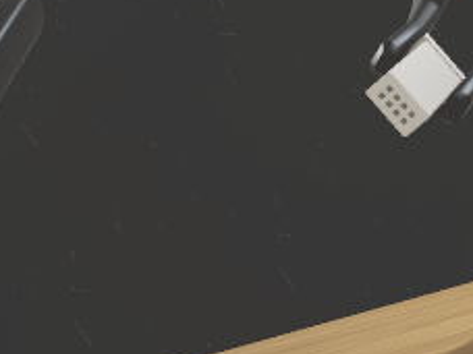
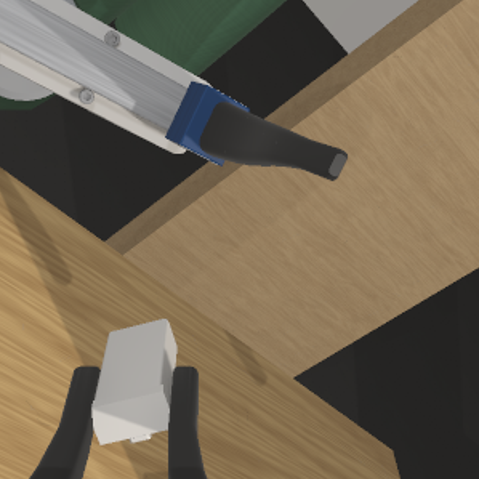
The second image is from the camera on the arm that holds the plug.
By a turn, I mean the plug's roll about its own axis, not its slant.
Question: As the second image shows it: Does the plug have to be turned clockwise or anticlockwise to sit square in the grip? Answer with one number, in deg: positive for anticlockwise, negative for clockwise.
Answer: -15

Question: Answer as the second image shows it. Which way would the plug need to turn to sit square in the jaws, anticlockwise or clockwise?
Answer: clockwise

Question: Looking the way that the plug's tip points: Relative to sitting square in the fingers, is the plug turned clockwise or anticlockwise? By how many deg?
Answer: 15° anticlockwise

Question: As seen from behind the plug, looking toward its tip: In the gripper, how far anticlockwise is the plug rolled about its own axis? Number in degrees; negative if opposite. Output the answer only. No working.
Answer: 15
